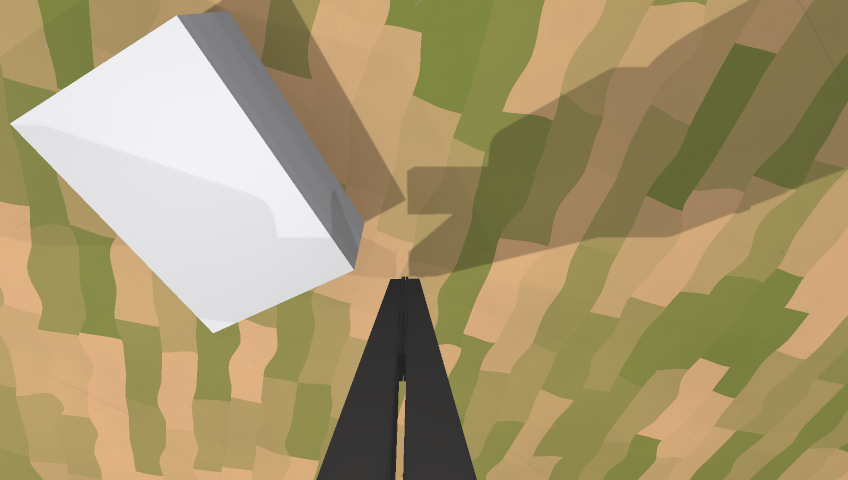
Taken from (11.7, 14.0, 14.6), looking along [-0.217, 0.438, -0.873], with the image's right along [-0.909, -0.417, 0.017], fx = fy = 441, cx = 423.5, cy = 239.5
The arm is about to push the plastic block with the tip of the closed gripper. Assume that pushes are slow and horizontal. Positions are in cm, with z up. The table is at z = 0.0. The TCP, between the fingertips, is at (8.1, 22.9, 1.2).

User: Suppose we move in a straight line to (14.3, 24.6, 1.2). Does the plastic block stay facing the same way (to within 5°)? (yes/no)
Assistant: no
